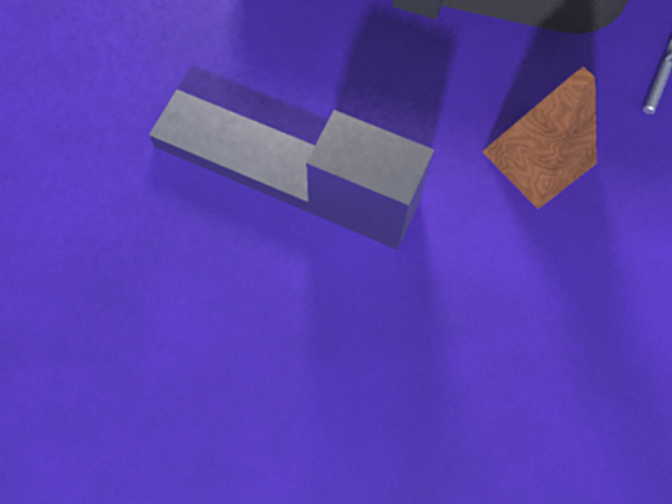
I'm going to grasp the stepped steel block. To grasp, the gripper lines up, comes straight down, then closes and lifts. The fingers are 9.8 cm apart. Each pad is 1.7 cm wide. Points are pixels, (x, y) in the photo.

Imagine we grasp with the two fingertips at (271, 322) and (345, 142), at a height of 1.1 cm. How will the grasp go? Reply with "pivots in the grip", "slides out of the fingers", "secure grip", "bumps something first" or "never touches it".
secure grip
